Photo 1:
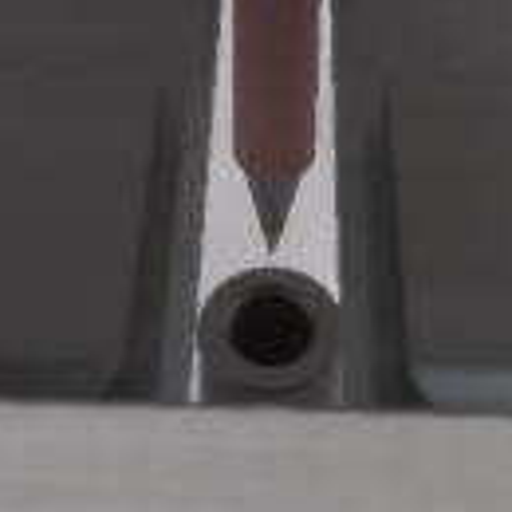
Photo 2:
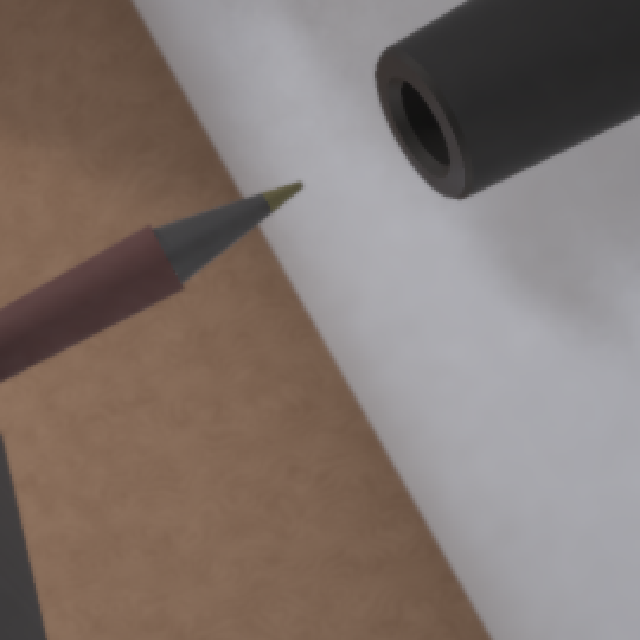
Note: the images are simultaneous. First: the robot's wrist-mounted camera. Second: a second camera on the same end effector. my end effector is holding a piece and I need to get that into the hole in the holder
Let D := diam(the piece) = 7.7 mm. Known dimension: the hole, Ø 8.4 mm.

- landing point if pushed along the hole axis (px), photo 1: (270, 315)
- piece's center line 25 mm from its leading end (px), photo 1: (276, 50)

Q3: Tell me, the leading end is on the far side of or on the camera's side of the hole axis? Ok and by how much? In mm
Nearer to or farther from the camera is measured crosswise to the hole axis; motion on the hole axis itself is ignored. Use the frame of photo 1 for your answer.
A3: far side, 1 mm
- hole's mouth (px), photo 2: (417, 128)
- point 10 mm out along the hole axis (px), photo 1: (272, 254)
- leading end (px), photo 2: (302, 184)
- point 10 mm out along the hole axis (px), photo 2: (296, 192)
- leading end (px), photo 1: (272, 251)
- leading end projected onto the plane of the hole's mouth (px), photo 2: (411, 125)
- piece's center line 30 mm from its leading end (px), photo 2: (24, 333)
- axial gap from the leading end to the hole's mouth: 9 mm

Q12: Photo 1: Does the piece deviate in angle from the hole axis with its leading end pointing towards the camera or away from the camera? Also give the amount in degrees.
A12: 0°
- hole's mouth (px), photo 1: (271, 324)
